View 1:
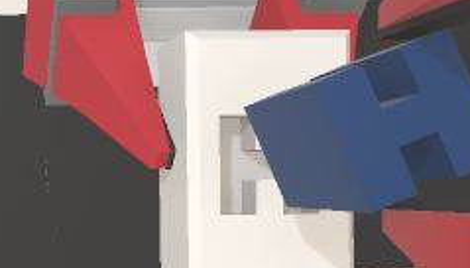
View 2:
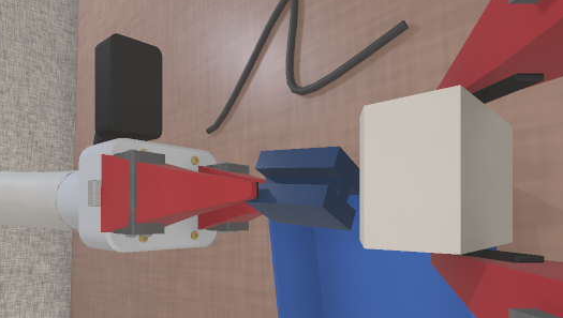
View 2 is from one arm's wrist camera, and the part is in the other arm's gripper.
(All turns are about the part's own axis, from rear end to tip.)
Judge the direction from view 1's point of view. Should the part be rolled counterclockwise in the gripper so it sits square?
No
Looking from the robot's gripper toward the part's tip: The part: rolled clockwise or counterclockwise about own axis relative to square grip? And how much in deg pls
22 deg counterclockwise
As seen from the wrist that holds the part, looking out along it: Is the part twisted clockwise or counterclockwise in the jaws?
Counterclockwise
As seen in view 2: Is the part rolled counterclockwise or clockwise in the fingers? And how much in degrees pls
22 deg clockwise
